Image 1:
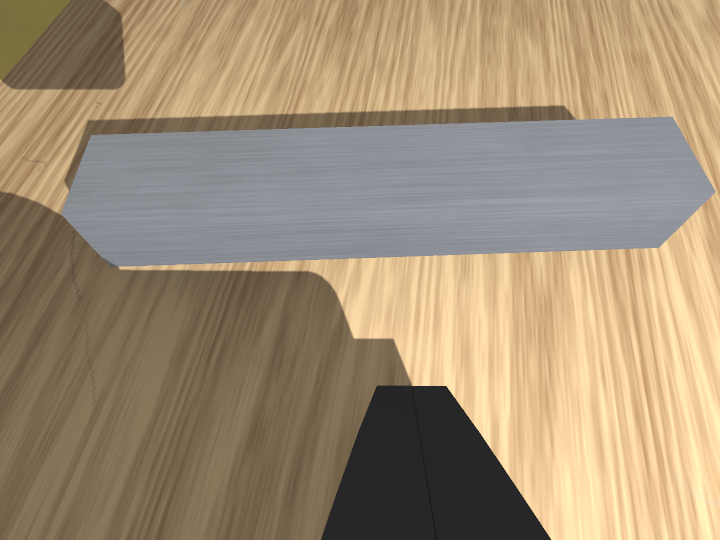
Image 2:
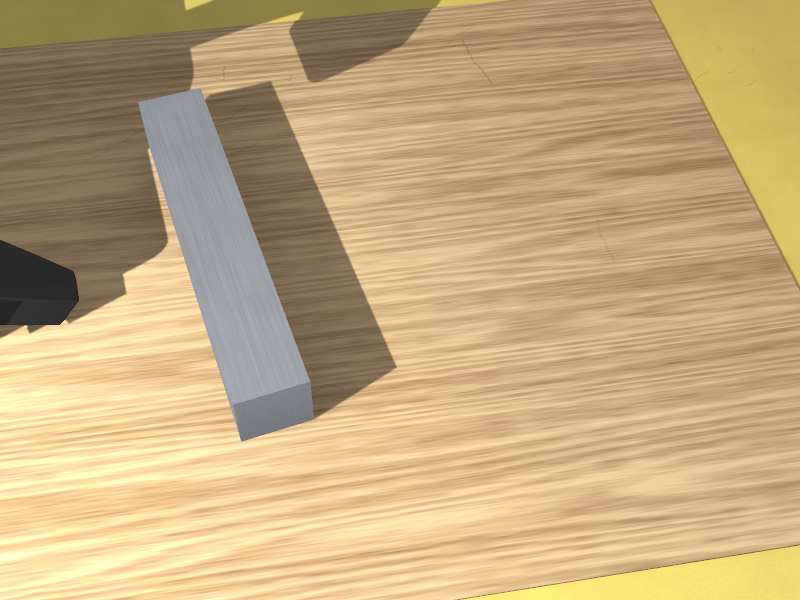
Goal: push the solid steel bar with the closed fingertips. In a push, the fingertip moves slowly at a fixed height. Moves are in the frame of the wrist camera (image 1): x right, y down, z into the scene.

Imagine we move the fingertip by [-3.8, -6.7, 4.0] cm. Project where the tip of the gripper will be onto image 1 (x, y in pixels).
[276, 157]

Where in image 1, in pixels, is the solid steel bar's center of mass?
[385, 193]

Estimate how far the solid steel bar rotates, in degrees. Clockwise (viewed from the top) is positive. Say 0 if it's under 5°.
24

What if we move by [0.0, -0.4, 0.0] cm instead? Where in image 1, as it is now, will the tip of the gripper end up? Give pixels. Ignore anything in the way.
[409, 392]

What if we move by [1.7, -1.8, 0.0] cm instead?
[483, 331]

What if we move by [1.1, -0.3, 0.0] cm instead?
[458, 397]
